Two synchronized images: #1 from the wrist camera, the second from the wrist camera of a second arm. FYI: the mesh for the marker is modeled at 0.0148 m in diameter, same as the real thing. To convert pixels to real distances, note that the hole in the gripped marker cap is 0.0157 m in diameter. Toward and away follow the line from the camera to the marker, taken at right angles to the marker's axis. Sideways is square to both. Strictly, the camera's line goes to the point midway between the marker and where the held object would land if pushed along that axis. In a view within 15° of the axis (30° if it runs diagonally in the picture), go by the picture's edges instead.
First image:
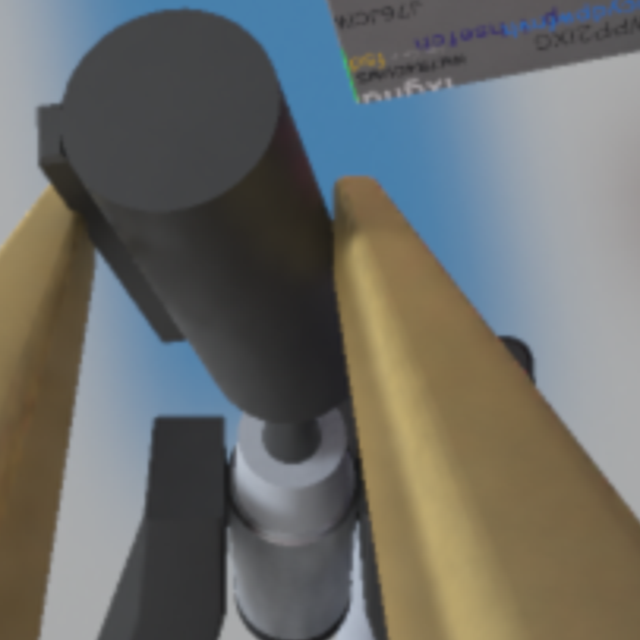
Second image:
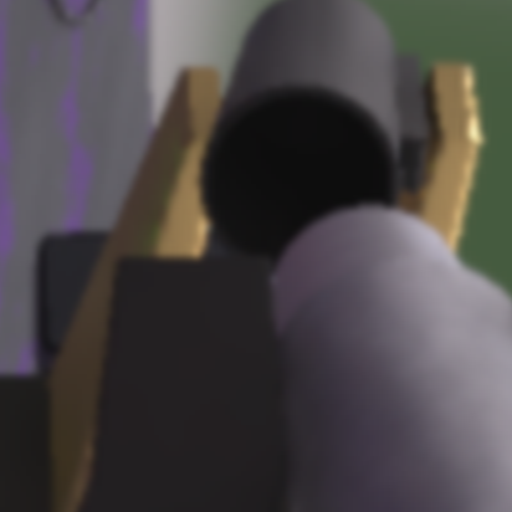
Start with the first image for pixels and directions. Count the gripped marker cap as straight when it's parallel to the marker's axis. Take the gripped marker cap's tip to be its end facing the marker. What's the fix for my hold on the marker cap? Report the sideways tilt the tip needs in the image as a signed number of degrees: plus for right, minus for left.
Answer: -9°

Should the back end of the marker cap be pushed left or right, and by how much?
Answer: Right, 9°

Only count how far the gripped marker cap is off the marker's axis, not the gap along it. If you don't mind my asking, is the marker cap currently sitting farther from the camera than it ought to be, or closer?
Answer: closer

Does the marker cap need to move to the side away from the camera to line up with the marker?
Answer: Yes

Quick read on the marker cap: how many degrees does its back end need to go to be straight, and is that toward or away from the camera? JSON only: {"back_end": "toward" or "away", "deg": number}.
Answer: {"back_end": "away", "deg": 5}

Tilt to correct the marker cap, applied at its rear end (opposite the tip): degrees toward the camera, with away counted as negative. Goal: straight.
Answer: -5°
